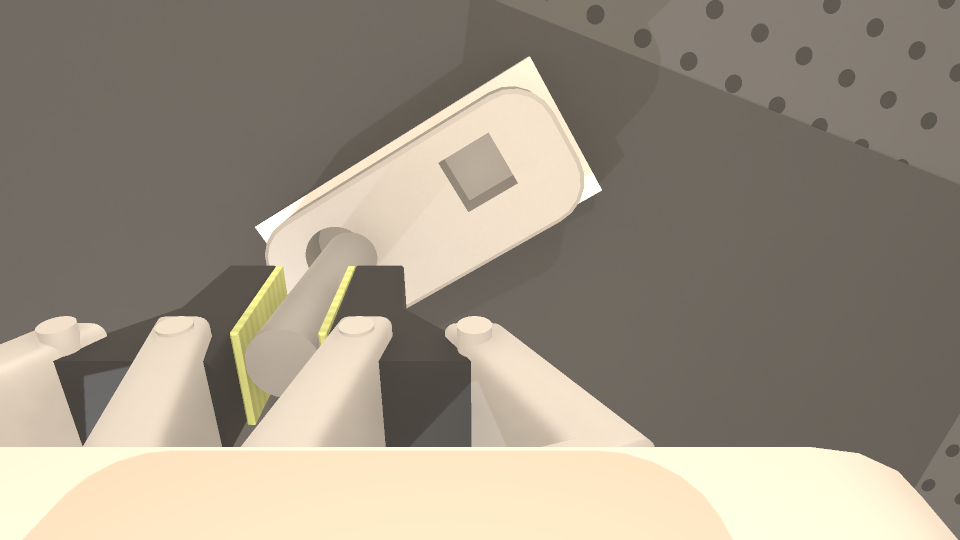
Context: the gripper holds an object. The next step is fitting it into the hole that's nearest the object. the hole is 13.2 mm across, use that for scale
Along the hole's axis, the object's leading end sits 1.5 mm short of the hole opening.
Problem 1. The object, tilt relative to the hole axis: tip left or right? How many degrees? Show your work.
Tip at (351, 257)
30 mm back along its center line: (313, 316)
If it were straight, that would be at (314, 311)
The difference has a component of 1.6 px left
At about 6.13 px/mm, that's 1.6 / 6.13 = 0.3 mm
Its back end leans asin(0.3 / 30) = 1° that way, so its tip points right
Answer: 1° right
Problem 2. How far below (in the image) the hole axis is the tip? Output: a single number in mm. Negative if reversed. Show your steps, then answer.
Tip at (351, 257), hole at (336, 257)
Gap along the axis ≈ 1.5 mm
Pushed straight in, it lands at (352, 255)
Its miss has a component of 2.1 px up in the image
Scale that way ≈ 4.56 px/mm
Offset = 2.1 / 4.56 = 0.5 mm
Answer: -0.5
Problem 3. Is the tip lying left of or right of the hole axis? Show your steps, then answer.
Tip at (351, 257), hole at (336, 257)
Gap along the axis ≈ 1.5 mm
Pushed straight in, it lands at (352, 255)
Its miss has a component of 16.1 px right
Scale that way ≈ 4.75 px/mm
Offset = 16.1 / 4.75 = 3.4 mm
Answer: Right
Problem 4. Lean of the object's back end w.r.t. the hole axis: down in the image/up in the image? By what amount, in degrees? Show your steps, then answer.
Tip at (351, 257)
30 mm back along its center line: (313, 316)
If it were straight, that would be at (314, 311)
The difference has a component of 5.2 px down in the image
At about 5.71 px/mm, that's 5.2 / 5.71 = 0.9 mm
Its back end leans asin(0.9 / 30) = 2° that way, so its tip points up in the image
Answer: 2° down
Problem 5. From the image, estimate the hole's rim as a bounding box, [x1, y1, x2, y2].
[305, 227, 368, 286]
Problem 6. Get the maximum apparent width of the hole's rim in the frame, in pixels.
64
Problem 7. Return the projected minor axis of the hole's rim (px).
58
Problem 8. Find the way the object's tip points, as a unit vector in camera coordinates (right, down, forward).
[0.01, -0.35, 0.94]
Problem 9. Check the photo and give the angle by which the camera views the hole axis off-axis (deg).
21
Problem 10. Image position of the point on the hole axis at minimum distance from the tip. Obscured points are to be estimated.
(335, 259)
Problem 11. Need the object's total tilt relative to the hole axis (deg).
2
